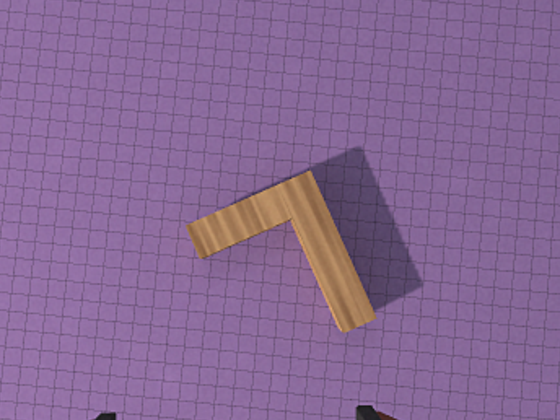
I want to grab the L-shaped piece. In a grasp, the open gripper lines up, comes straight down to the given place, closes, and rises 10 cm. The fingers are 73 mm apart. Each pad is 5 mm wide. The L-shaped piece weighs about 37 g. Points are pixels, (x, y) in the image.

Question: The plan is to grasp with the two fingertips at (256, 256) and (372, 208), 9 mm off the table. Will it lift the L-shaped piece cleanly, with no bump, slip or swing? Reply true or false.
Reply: true
